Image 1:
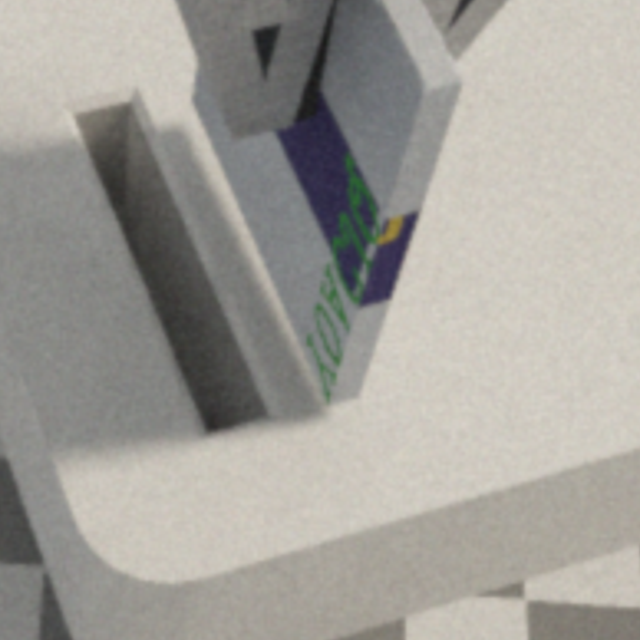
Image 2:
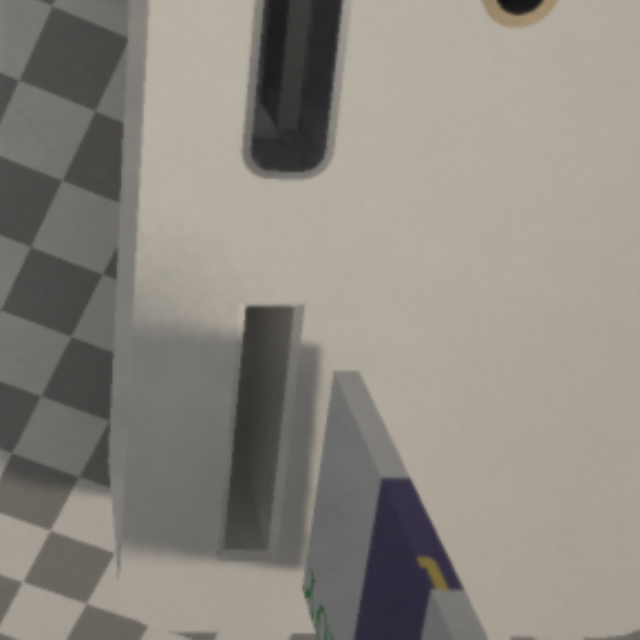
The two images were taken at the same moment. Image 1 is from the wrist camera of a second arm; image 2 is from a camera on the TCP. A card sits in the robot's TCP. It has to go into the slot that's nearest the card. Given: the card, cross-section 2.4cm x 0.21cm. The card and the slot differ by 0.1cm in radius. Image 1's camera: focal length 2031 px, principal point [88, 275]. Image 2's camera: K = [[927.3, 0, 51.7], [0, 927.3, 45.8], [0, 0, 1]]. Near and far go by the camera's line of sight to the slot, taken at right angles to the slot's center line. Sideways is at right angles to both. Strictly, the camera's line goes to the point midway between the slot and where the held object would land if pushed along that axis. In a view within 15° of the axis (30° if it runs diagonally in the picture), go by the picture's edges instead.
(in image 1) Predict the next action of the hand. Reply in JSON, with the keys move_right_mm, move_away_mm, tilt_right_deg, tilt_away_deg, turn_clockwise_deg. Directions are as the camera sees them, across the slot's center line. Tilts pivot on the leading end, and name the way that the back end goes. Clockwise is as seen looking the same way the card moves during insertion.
{"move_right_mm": -6.5, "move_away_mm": -0.2, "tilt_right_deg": -1, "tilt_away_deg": 2, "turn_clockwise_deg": 0}
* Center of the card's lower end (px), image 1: [271, 244]
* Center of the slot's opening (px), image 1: [167, 252]
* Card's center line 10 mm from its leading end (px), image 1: [291, 153]
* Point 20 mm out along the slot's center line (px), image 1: [188, 51]
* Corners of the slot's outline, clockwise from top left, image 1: [72, 108], [130, 94], [271, 410], [207, 428]
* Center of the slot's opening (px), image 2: [258, 438]
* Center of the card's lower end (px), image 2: [328, 483]
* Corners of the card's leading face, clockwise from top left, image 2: [333, 369], [358, 369], [324, 586], [301, 586]
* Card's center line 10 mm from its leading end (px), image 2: [365, 583]
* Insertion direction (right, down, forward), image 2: [0.00, -0.29, 0.96]
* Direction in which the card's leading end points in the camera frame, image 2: [-0.01, -0.33, 0.94]
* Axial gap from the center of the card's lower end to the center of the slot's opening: 2.2 mm
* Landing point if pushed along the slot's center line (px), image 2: [321, 465]
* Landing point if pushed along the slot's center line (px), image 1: [267, 263]

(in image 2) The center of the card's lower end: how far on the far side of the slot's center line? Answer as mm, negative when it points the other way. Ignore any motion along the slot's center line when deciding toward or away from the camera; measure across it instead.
4.7

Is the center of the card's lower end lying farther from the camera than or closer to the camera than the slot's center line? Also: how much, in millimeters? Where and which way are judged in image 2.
Farther, 4.7 mm

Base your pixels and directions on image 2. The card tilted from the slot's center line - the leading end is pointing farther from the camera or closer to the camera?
Closer

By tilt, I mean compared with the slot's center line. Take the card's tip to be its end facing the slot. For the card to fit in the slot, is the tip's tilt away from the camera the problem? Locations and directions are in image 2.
No
